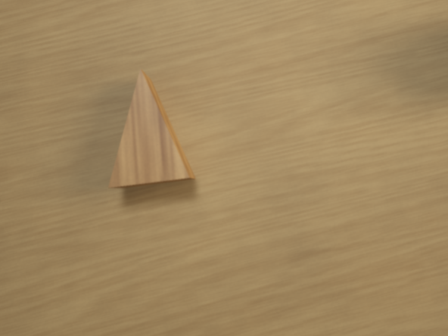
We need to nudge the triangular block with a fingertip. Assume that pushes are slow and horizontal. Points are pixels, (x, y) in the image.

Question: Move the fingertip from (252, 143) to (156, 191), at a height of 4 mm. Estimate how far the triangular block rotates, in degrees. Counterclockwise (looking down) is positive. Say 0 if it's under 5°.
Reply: -61
